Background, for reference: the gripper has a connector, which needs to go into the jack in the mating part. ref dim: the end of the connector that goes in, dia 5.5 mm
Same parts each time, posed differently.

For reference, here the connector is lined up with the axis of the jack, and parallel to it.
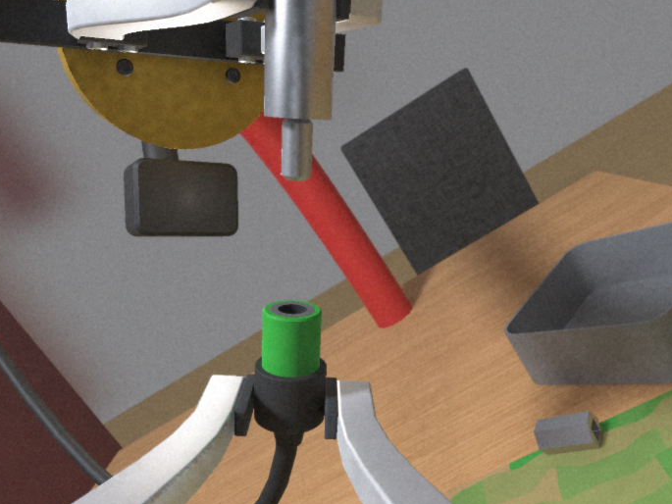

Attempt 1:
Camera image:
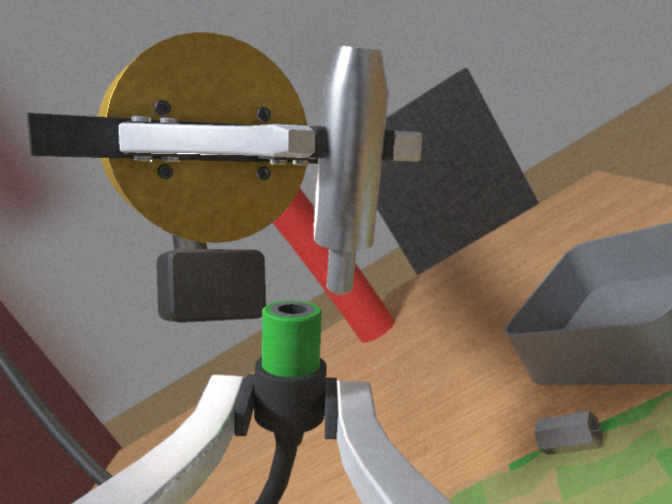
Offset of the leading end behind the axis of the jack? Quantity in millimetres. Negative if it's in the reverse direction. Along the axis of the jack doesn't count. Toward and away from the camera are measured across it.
7
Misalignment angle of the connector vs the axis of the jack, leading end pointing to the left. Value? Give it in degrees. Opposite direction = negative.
1
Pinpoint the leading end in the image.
(339, 290)
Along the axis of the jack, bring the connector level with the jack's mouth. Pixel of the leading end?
(339, 300)
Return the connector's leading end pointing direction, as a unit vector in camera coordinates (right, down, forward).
[-0.08, 0.92, 0.39]
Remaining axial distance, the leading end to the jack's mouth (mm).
2 mm

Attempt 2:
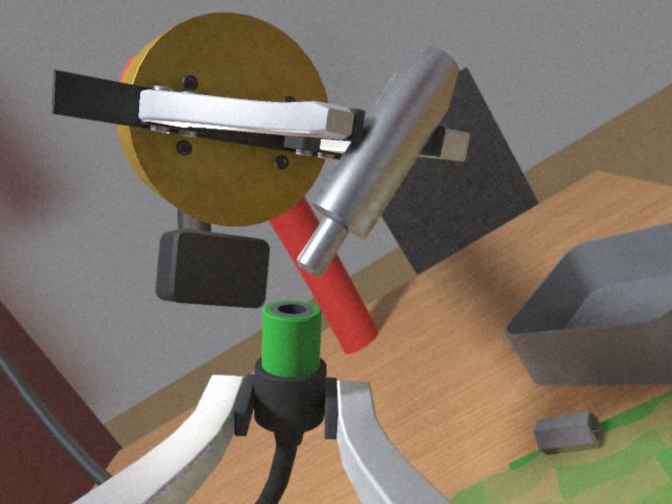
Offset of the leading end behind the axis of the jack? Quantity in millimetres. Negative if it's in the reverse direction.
-5
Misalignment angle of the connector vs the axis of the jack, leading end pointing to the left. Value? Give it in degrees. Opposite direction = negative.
30
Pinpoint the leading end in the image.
(307, 271)
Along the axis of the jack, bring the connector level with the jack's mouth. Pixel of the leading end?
(305, 318)
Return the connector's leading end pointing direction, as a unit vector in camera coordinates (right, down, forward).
[-0.53, 0.85, -0.04]
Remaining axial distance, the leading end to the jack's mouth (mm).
9 mm

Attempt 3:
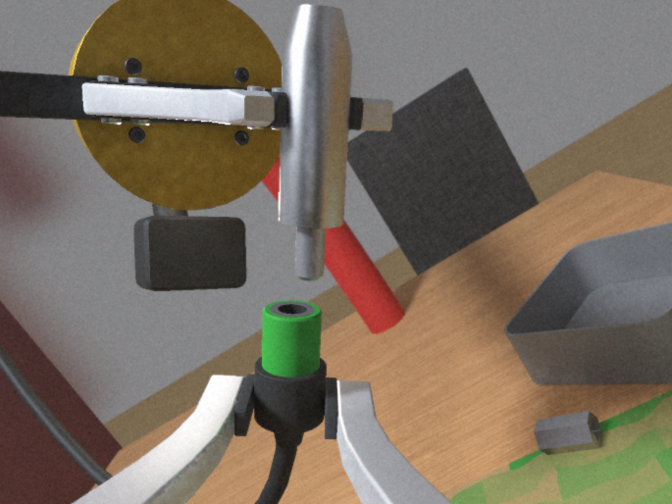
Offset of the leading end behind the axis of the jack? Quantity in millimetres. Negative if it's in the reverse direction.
-2
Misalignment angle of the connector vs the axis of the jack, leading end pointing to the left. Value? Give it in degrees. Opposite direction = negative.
0
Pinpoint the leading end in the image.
(309, 278)
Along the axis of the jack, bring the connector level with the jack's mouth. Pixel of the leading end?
(308, 313)
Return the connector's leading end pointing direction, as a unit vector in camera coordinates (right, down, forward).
[-0.06, 0.95, 0.31]
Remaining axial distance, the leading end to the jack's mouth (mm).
7 mm
